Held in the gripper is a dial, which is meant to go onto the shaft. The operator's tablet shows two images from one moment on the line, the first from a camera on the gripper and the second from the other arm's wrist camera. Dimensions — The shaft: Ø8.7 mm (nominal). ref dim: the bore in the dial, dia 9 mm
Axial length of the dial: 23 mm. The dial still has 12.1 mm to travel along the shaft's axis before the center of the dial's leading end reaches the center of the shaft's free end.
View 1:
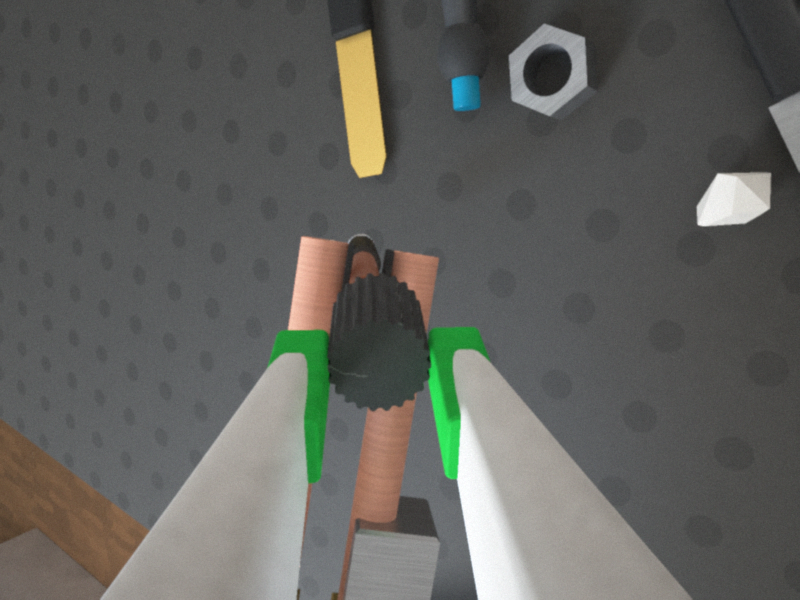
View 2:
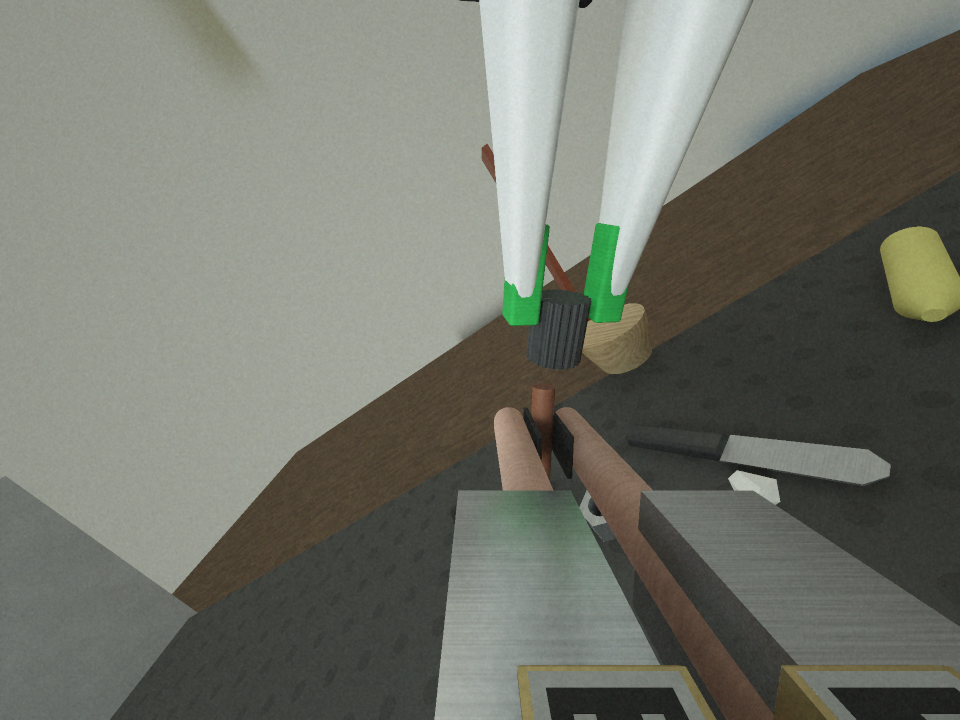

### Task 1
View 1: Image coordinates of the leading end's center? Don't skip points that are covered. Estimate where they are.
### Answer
(376, 314)
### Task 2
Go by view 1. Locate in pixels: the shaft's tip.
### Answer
(366, 293)
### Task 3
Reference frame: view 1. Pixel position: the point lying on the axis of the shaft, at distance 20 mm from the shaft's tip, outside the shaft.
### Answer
(368, 308)
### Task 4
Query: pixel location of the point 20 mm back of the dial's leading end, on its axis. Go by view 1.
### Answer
(378, 358)
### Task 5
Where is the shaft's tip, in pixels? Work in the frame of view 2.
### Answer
(543, 386)
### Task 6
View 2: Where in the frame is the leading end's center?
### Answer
(552, 357)
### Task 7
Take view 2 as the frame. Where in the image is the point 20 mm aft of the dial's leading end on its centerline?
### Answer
(560, 305)
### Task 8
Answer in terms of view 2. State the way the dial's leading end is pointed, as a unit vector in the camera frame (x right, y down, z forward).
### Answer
[-0.03, 0.90, 0.44]
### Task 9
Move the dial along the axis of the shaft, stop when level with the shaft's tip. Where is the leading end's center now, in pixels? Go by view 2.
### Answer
(551, 388)
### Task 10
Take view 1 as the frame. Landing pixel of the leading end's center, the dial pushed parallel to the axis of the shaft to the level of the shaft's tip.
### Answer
(375, 304)
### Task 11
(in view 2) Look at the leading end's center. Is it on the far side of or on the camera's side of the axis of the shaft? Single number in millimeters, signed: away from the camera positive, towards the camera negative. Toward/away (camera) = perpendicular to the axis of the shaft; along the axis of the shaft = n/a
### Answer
-1.8
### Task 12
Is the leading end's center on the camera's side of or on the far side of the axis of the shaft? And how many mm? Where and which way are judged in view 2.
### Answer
Camera's side, 1.8 mm
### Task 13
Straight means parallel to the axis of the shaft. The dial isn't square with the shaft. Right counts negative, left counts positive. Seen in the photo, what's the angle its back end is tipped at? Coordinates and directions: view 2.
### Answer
-4°
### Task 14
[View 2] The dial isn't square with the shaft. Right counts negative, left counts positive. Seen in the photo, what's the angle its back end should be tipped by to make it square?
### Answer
4°
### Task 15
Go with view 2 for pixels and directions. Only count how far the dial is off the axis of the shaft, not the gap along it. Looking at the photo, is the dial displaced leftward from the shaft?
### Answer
No
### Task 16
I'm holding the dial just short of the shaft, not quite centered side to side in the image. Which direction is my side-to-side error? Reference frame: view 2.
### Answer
Rightward.
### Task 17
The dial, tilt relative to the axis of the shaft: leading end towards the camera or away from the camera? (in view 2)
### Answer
Away
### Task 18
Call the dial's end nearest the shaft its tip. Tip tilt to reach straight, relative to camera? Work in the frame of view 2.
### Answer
14° toward the camera.
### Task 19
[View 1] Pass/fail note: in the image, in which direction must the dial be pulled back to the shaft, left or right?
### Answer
Left
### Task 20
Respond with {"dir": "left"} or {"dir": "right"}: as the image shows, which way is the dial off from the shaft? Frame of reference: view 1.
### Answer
{"dir": "right"}
